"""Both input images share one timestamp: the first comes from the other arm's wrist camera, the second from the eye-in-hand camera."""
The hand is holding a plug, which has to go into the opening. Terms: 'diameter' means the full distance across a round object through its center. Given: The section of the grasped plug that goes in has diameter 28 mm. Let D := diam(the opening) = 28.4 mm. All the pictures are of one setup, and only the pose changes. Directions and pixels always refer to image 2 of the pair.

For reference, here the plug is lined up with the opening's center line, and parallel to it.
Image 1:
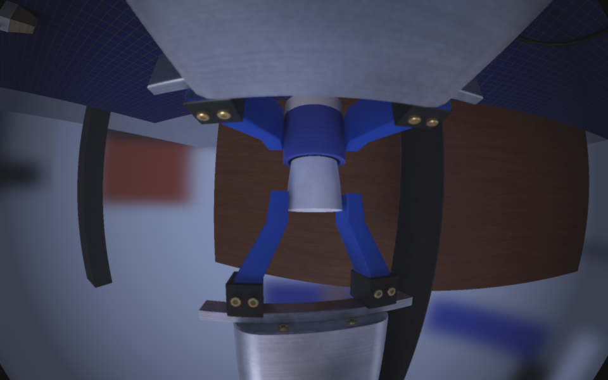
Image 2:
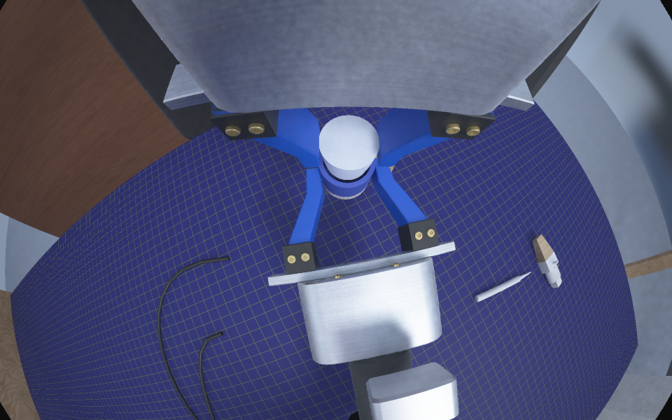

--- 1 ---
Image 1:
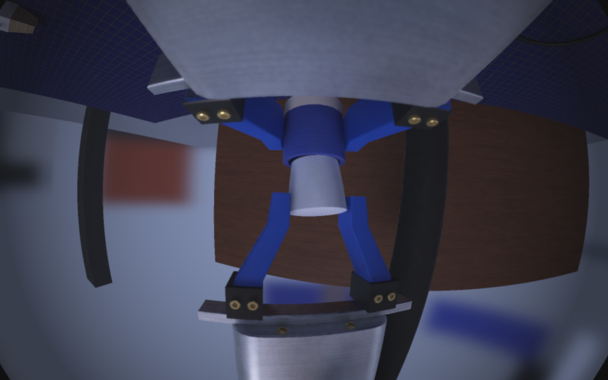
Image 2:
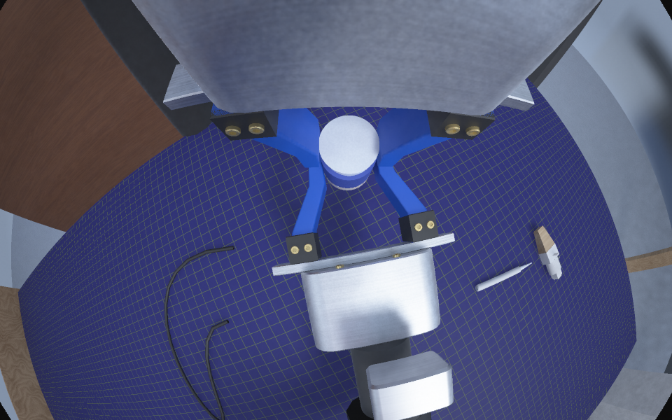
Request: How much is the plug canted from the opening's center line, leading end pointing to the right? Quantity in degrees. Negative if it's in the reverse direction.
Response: 1
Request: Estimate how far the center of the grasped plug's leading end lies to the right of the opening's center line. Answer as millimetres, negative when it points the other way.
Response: 0
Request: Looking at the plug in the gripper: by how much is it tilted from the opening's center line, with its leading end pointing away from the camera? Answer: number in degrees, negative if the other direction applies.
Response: 6
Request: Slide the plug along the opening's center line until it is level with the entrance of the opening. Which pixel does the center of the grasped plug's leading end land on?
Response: (348, 155)
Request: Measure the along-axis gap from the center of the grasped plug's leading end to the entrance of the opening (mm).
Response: 1 mm

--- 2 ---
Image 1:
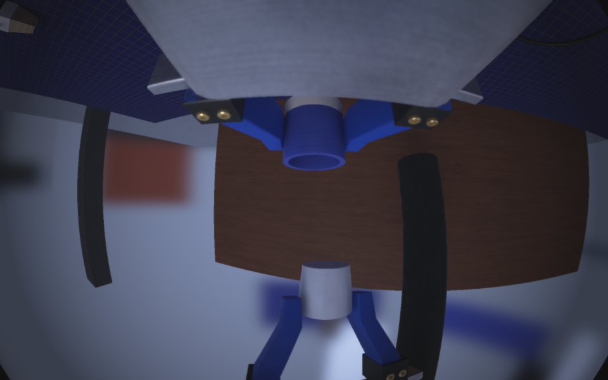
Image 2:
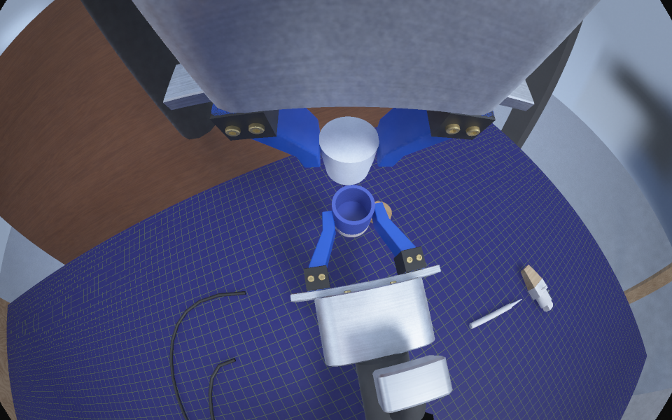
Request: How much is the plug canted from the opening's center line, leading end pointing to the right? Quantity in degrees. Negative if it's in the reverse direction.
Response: 0
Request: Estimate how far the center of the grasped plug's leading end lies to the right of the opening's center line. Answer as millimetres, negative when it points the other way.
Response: -7
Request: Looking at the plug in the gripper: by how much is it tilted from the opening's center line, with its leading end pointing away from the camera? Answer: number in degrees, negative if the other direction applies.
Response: 0
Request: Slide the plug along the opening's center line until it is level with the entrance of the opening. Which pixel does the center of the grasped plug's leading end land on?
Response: (344, 204)
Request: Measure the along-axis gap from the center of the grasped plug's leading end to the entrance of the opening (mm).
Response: 54 mm

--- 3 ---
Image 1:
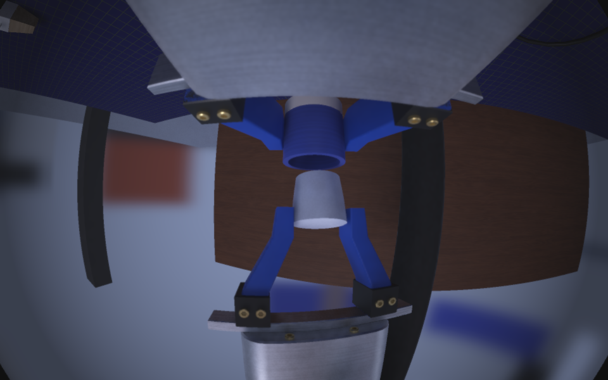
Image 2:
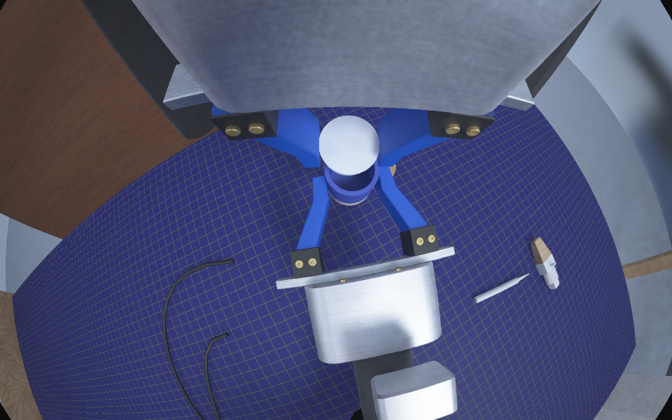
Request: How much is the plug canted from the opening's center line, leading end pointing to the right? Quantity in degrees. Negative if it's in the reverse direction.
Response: -3
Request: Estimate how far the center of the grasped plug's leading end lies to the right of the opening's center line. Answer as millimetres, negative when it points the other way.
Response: -5
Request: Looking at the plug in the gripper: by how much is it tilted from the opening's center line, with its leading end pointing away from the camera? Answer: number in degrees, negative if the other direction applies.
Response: 10
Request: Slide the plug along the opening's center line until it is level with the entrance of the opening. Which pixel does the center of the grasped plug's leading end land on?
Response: (346, 158)
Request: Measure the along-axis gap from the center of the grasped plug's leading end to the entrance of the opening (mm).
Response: 8 mm
